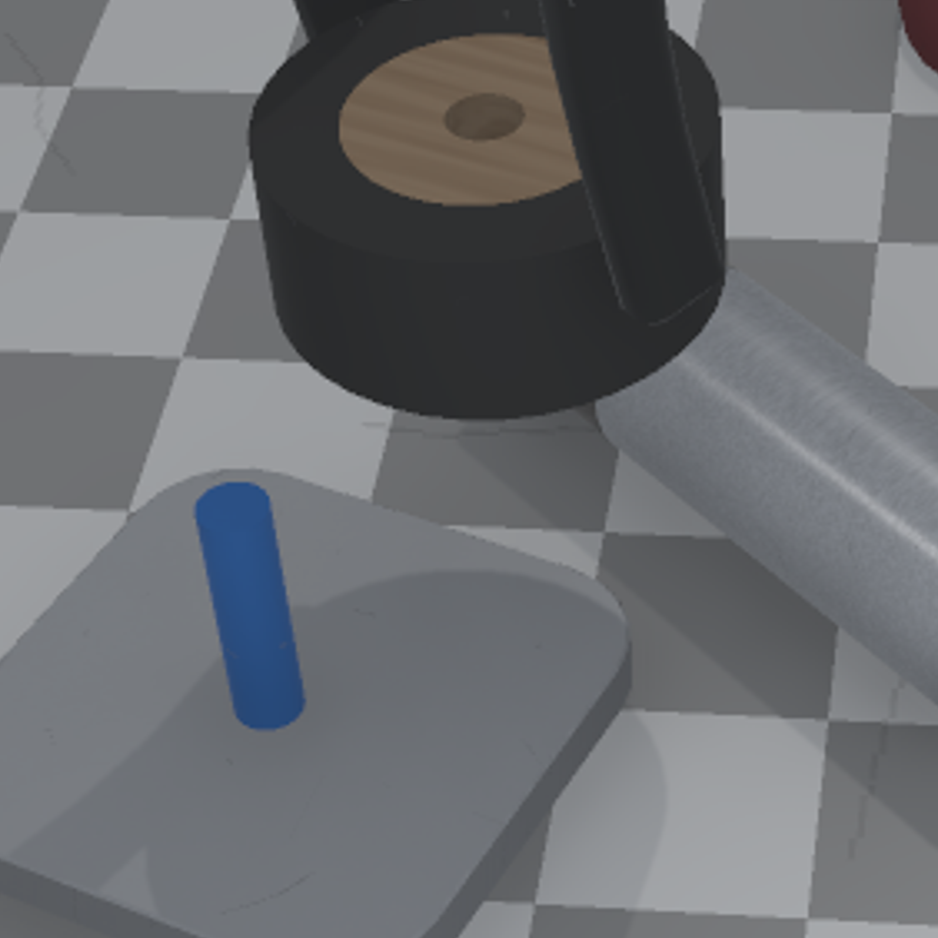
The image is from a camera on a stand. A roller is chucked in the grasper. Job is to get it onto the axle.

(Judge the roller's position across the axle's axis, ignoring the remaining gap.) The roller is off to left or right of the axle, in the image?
Right
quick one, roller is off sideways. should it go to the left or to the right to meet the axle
to the left
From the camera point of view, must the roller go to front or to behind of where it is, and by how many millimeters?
To front, 14.3 mm
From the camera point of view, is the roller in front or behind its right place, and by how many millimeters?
Behind, 14.3 mm
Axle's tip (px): (232, 506)
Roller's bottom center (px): (501, 278)
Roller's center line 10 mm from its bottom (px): (491, 185)
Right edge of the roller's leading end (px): (723, 249)
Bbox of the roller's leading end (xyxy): [275, 144, 726, 426]
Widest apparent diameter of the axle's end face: 77 px
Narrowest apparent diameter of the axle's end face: 50 px
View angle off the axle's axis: 49 degrees
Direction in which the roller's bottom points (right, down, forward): [0.03, 0.73, 0.69]
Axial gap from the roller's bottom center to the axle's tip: 9.1 mm
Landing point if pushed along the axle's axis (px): (509, 359)
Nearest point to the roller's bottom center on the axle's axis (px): (216, 425)
